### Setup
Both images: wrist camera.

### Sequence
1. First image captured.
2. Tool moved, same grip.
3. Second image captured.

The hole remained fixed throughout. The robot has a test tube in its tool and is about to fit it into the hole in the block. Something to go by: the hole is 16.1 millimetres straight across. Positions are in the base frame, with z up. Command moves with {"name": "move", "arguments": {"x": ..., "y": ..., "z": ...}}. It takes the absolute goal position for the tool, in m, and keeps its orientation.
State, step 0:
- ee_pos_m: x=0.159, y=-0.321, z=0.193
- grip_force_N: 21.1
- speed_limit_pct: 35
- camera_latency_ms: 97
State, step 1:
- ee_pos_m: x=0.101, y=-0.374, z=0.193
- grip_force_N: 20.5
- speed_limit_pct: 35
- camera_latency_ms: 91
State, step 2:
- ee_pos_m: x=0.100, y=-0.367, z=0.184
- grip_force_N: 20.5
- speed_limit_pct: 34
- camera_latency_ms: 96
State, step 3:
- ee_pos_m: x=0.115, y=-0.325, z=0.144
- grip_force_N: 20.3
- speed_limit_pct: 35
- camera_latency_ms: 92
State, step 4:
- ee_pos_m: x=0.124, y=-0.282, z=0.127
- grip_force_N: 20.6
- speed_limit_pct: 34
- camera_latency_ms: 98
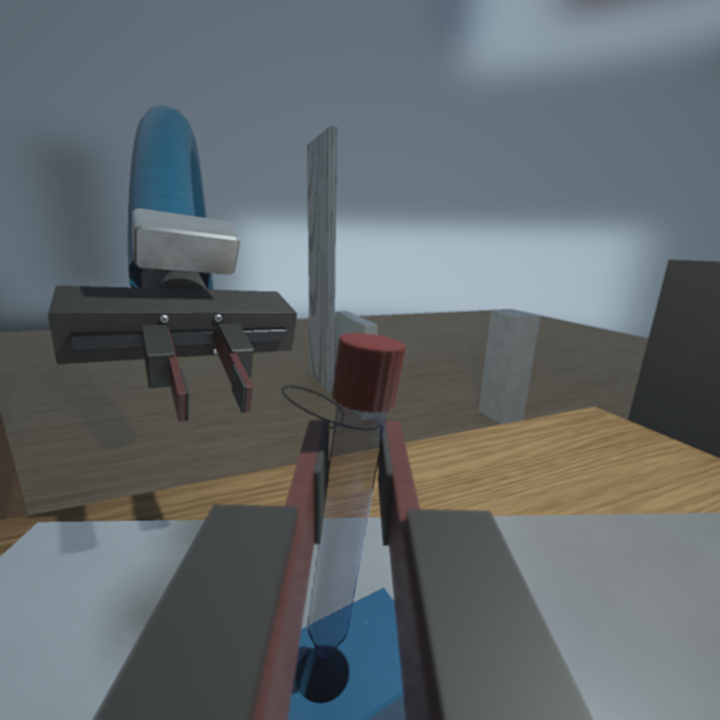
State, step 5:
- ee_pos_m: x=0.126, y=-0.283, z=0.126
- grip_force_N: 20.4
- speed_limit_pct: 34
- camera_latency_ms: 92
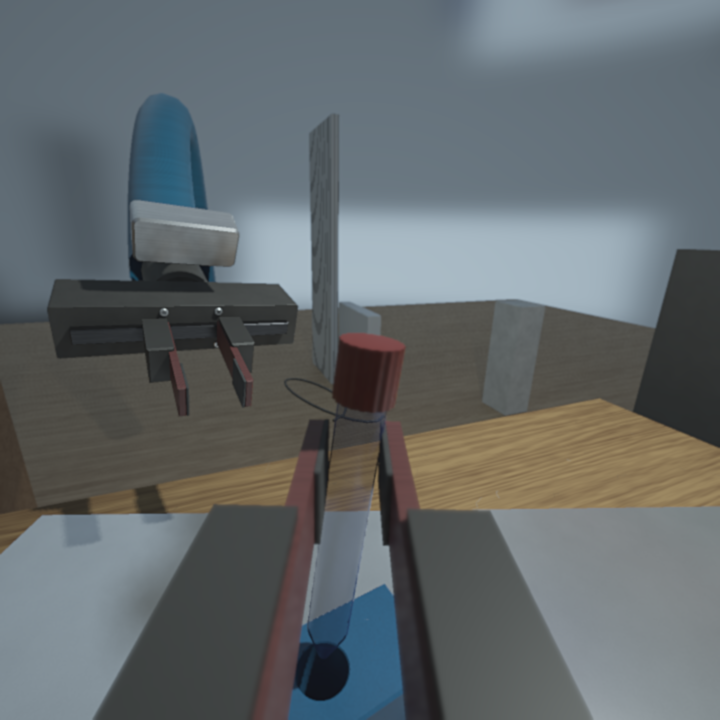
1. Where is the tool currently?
x=0.126, y=-0.283, z=0.126
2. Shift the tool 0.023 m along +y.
{"name": "move", "arguments": {"x": 0.126, "y": -0.260, "z": 0.126}}
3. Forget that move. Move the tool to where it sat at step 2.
{"name": "move", "arguments": {"x": 0.100, "y": -0.367, "z": 0.184}}
